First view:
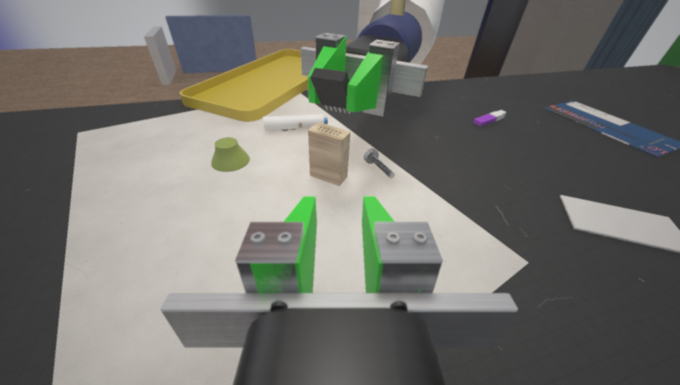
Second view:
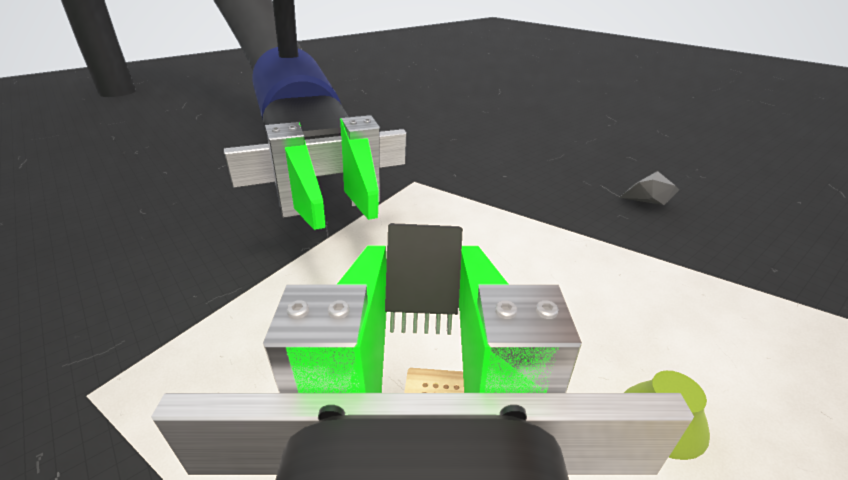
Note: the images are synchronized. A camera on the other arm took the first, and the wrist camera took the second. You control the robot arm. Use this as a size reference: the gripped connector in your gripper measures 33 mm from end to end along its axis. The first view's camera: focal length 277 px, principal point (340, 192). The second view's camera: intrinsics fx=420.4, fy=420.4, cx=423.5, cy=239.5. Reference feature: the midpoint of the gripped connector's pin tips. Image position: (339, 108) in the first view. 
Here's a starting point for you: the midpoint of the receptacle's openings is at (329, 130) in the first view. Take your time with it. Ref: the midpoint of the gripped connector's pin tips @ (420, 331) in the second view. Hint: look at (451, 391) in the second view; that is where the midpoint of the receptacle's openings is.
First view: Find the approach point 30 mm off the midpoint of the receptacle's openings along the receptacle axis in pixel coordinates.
(329, 93)
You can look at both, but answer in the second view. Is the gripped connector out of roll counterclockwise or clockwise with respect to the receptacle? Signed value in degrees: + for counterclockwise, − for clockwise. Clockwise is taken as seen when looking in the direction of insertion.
+5
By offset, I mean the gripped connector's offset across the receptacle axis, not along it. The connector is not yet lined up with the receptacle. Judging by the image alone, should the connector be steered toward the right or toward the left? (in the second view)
Toward the right
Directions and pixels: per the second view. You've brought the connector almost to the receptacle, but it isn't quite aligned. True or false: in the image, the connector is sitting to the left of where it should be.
True
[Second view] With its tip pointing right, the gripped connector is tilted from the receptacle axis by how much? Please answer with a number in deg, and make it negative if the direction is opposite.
-1
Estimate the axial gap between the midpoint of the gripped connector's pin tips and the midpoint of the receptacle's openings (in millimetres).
22 mm
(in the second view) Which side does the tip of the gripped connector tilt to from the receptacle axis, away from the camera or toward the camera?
toward
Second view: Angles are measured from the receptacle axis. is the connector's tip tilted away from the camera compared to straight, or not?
no
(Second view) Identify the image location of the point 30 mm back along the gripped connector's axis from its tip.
(424, 234)
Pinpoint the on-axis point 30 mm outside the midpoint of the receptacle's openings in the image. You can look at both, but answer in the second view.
(455, 327)
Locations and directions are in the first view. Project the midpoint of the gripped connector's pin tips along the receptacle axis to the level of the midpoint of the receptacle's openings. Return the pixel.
(338, 136)
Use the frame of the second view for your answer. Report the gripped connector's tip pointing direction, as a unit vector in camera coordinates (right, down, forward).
[-0.04, 1.00, 0.08]
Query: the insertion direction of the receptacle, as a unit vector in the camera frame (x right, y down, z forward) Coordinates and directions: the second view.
[0.00, 0.82, 0.57]
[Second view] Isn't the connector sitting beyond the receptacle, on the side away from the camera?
Yes
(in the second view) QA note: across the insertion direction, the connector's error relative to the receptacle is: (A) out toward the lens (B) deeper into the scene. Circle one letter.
B
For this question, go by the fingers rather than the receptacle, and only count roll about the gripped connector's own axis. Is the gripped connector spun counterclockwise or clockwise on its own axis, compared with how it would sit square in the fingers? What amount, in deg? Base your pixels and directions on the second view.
counterclockwise, 1°
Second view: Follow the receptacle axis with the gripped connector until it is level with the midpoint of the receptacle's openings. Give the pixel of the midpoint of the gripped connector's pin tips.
(420, 377)
